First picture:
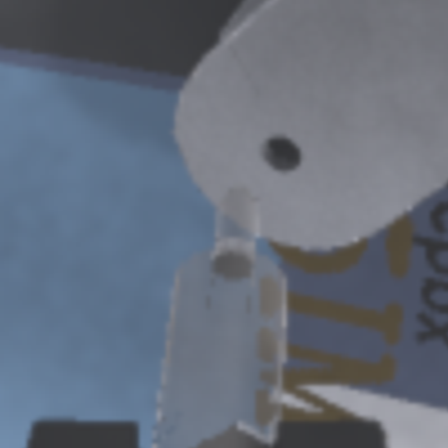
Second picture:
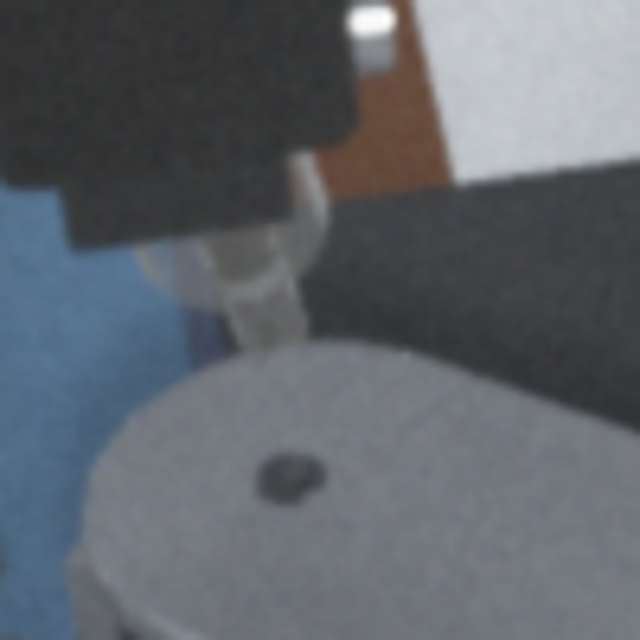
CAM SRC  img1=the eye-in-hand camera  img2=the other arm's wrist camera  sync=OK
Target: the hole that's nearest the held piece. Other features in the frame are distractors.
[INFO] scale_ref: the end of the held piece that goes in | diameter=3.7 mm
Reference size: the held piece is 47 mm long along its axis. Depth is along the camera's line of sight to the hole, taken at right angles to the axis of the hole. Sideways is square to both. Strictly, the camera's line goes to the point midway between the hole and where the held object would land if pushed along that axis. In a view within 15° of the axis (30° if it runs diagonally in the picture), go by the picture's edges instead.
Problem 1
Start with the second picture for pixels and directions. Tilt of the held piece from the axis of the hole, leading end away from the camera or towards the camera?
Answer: Away

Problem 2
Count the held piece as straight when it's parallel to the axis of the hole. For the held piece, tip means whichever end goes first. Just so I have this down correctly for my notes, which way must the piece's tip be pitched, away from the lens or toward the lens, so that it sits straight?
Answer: Toward

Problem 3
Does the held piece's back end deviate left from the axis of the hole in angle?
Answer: Yes

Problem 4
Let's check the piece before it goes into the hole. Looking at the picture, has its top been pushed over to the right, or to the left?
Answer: Left

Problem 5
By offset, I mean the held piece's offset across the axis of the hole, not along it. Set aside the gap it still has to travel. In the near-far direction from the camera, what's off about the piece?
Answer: It's too far from the camera.

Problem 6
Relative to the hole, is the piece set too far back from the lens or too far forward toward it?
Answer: Too far back from the lens, 1.8 mm.
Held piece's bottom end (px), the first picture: (240, 191)
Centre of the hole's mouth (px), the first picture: (281, 154)
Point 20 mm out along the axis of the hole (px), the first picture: (219, 270)
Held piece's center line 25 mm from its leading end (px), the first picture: (220, 398)
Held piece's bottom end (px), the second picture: (281, 349)
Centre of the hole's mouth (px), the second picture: (290, 478)
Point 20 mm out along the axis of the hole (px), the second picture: (258, 209)
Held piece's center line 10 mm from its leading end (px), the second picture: (241, 251)
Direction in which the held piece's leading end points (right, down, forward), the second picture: [0.04, 0.55, 0.84]
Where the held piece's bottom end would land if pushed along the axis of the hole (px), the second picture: (293, 456)
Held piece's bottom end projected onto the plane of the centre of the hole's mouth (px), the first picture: (264, 147)

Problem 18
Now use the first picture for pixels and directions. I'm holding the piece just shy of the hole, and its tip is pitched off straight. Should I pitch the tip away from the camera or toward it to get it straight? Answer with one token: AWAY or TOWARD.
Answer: AWAY

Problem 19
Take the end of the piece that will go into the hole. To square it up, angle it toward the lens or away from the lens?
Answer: Away from the lens
